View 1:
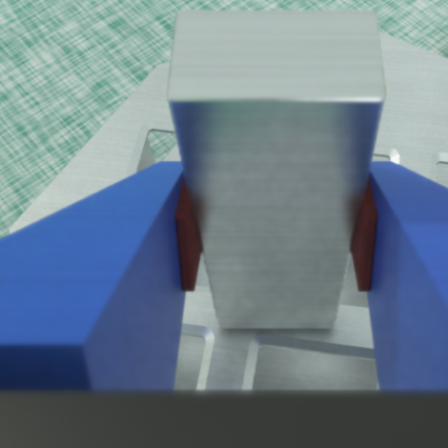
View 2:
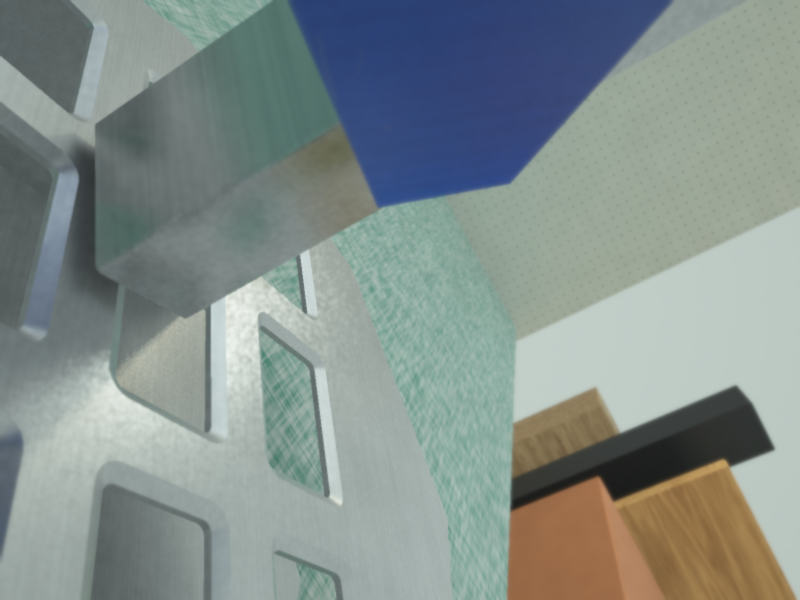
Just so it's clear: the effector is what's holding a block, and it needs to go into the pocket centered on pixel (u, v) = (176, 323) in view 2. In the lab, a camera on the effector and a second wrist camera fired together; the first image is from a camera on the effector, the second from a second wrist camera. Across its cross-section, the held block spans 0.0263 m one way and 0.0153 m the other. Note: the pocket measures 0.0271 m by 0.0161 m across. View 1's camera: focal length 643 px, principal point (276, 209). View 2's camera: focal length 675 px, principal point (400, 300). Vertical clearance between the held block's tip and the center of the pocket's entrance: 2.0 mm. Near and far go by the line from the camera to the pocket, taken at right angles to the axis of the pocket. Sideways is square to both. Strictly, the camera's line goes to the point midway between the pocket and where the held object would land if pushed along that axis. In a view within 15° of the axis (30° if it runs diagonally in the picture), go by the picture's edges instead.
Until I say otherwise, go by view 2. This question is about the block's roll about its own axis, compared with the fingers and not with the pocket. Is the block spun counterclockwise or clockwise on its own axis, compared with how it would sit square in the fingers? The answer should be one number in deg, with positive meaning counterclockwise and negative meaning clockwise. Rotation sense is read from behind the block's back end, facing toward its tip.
0
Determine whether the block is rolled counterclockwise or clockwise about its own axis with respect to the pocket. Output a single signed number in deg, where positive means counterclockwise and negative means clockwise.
8
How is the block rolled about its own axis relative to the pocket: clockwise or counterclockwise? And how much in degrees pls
Counterclockwise, 8°
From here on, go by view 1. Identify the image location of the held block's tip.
(276, 296)
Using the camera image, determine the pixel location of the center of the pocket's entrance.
(327, 269)
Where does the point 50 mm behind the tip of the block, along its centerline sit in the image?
(276, 176)
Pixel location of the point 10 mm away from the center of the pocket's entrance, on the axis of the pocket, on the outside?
(330, 250)
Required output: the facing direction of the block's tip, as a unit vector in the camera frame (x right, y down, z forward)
[0.00, 0.51, 0.86]
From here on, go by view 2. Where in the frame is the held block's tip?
(140, 220)
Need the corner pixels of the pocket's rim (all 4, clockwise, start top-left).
(138, 221), (216, 282), (218, 432), (122, 379)
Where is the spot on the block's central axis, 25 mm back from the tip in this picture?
(291, 124)
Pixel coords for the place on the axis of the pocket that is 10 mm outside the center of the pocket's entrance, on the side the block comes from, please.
(235, 289)
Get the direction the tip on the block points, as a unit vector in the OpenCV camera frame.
[-0.86, 0.45, 0.26]
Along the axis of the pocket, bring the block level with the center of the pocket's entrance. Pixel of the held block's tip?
(129, 227)
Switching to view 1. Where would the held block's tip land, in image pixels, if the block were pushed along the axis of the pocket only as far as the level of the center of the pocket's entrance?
(276, 300)
